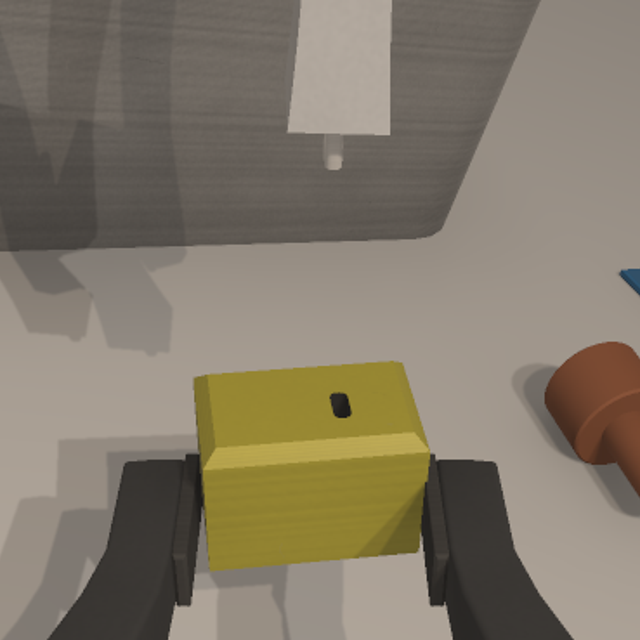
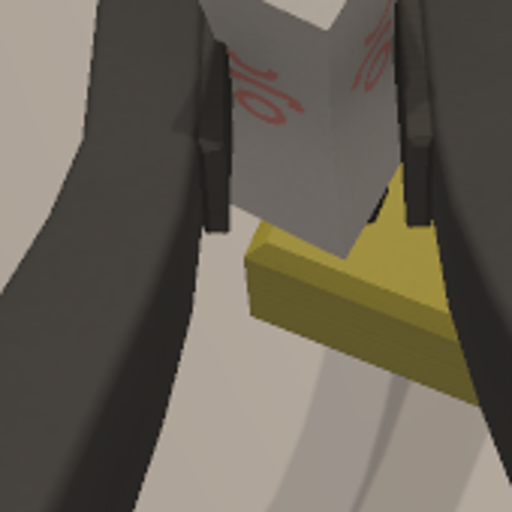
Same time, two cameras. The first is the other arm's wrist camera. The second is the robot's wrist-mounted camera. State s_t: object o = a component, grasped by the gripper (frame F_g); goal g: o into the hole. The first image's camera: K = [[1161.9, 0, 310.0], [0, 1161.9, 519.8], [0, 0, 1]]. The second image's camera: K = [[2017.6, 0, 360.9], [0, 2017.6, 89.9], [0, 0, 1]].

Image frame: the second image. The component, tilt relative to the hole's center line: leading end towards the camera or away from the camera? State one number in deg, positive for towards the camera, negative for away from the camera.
0.6

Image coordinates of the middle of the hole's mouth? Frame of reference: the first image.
(340, 405)

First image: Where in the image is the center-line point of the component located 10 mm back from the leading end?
(337, 71)

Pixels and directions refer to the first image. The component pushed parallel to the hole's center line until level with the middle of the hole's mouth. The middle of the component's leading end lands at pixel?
(326, 349)

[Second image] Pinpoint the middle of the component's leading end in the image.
(327, 197)

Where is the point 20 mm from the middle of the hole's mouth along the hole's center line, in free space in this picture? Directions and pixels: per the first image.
(346, 260)

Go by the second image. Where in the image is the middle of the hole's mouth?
(372, 201)

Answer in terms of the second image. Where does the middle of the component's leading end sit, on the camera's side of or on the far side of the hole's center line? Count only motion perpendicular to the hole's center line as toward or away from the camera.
Camera's side

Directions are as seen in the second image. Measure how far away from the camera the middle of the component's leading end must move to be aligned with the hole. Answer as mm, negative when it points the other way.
10

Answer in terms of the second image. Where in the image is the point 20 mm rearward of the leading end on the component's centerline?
(317, 91)

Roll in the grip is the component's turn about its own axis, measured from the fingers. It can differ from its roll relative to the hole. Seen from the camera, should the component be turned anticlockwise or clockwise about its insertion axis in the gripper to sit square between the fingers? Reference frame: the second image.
Anticlockwise

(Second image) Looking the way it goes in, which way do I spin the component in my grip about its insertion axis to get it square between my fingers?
Counterclockwise

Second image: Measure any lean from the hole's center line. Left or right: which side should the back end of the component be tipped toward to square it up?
Right

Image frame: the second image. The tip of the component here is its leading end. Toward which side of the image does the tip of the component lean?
Right

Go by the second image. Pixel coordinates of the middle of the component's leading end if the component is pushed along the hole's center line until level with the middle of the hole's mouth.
(328, 301)

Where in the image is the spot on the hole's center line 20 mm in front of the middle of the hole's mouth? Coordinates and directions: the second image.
(375, 115)

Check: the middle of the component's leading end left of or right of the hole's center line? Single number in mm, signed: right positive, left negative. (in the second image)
-4

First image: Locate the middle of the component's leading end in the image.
(332, 160)

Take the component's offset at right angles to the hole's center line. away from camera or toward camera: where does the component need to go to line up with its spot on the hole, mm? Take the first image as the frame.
toward camera, 11 mm

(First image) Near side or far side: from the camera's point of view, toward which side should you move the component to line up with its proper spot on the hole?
Near side

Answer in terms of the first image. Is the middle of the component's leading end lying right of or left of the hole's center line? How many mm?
2 mm left
